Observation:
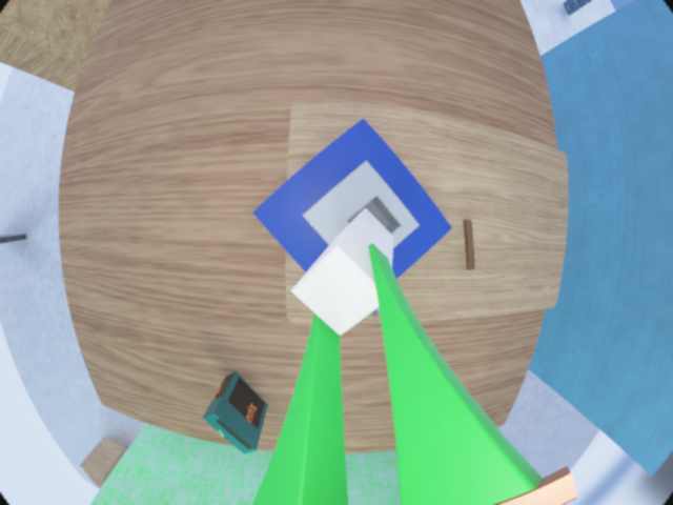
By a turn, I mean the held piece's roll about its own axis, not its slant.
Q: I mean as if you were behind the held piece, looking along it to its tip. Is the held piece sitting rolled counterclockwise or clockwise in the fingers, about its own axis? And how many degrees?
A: Counterclockwise, 5.0°
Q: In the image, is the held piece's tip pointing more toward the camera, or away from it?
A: Away
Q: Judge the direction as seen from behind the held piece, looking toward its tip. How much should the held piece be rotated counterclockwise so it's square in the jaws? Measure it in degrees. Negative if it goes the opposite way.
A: -5.0
